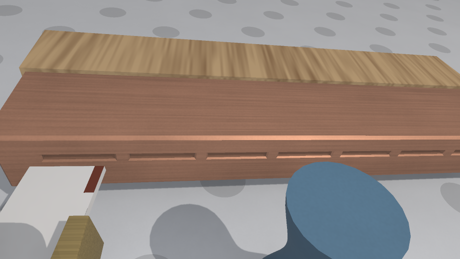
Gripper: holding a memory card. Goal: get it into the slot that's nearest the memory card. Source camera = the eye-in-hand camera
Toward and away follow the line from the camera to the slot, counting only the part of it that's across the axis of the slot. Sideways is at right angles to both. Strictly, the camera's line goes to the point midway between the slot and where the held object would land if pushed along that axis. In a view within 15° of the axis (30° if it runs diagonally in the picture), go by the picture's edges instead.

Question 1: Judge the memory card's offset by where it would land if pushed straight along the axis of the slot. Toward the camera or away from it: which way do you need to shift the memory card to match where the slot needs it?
Away

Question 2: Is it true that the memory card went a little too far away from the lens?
No

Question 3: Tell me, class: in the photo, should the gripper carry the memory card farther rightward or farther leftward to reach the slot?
It should carry it farther rightward.

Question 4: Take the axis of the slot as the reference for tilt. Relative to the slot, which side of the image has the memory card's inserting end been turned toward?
Right

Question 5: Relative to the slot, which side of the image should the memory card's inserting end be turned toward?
Left

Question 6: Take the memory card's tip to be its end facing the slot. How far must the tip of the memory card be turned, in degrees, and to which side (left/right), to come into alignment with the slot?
7 degrees, left

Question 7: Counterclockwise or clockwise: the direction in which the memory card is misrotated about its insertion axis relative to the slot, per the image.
counterclockwise

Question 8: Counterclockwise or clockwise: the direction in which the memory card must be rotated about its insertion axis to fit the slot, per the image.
clockwise

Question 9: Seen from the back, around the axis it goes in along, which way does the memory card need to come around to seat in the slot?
Clockwise
